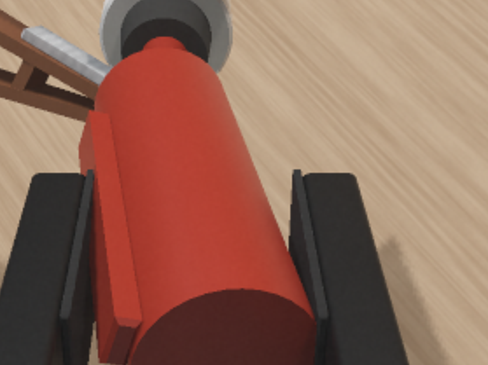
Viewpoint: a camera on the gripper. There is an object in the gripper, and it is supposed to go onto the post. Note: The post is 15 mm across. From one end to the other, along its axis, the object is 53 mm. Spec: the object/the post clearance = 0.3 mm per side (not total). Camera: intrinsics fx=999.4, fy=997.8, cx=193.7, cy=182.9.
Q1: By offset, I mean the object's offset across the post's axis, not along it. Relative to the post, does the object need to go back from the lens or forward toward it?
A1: Back from the lens, 3 mm.
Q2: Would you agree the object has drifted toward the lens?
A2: Yes
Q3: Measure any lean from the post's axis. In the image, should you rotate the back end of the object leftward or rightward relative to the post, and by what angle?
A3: Leftward, 8°
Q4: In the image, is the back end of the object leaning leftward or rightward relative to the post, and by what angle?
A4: Rightward, 8°
